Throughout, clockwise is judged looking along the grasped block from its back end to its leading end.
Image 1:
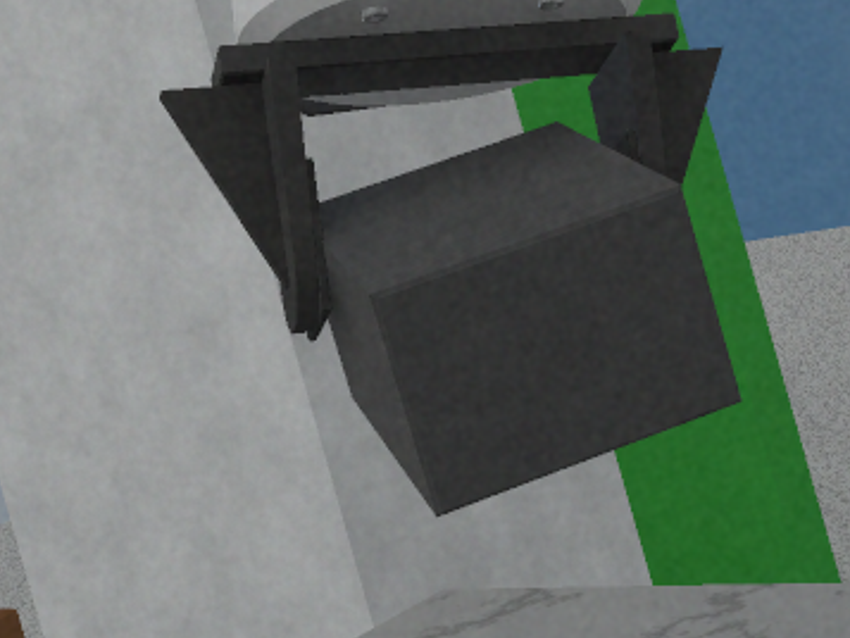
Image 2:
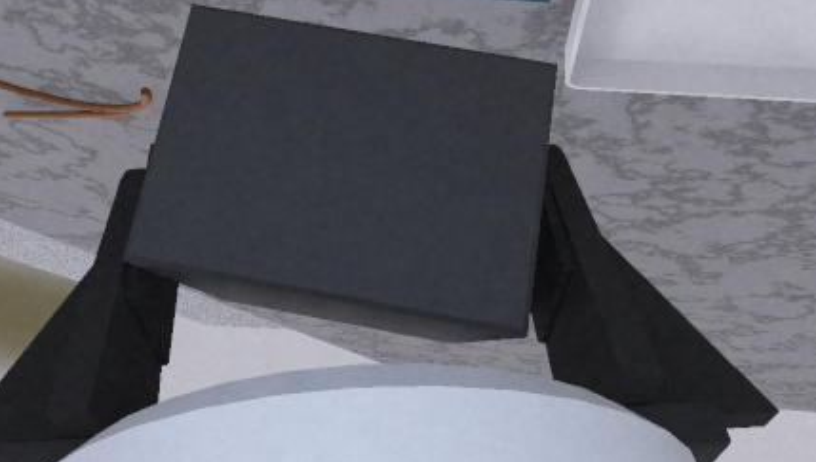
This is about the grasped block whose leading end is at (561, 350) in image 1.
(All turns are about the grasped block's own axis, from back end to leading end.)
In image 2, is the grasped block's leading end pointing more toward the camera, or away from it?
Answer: away
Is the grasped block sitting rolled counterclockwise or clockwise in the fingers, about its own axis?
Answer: clockwise
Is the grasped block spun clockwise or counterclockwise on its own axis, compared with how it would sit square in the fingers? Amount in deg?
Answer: 14 degrees clockwise
